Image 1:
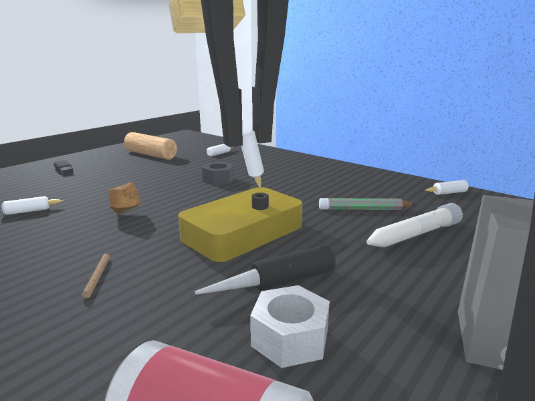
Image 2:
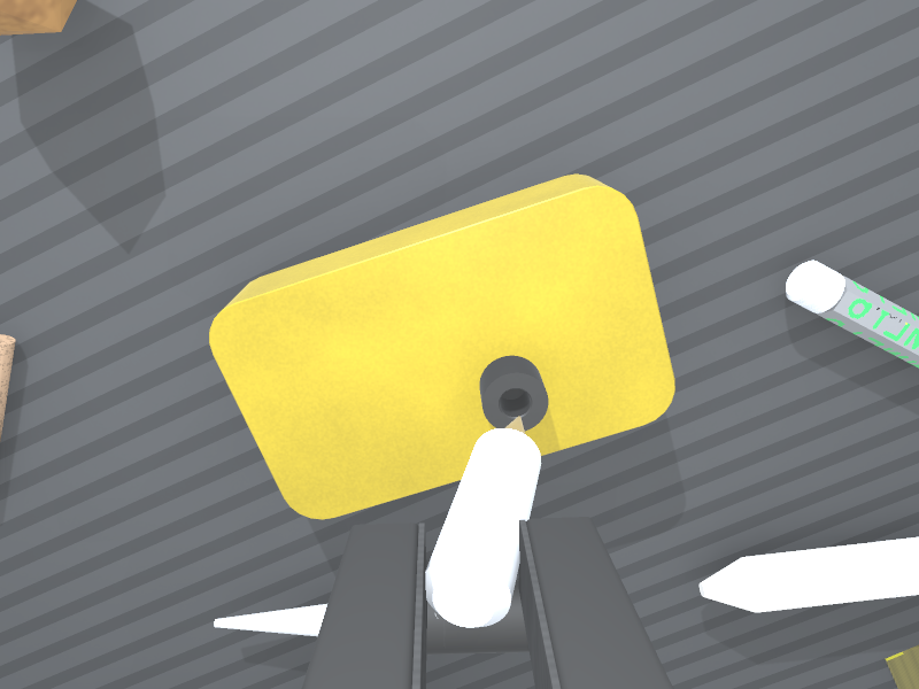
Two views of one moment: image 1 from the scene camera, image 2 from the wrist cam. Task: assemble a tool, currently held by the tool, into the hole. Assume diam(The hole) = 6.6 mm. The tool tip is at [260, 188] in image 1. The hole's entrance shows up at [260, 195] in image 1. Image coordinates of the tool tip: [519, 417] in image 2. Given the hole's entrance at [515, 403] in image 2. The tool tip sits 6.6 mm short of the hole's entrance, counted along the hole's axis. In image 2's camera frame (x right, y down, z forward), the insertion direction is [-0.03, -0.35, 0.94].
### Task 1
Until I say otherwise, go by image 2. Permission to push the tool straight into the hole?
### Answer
No. Swing the tool's back end 16° right, pivoting on its tip. Then push it straight in.
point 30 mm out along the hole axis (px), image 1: [260, 160]
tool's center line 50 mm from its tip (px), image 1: [246, 132]
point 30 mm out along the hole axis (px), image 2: [535, 479]
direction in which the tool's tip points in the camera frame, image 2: [0.23, -0.40, 0.89]
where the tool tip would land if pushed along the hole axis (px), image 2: [515, 403]
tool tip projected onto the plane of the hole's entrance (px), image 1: [260, 195]
